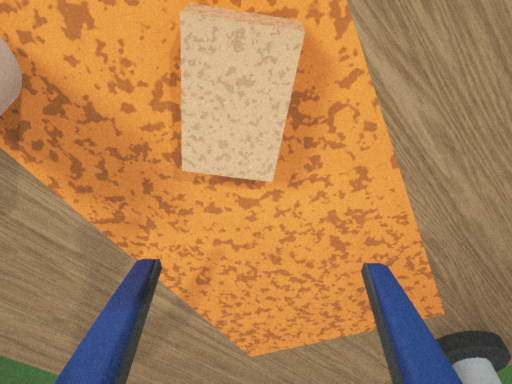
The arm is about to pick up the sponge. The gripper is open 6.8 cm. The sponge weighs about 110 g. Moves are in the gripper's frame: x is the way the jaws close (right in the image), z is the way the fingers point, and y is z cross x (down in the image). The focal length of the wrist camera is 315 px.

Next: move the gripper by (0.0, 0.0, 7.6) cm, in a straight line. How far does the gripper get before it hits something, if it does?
All the way
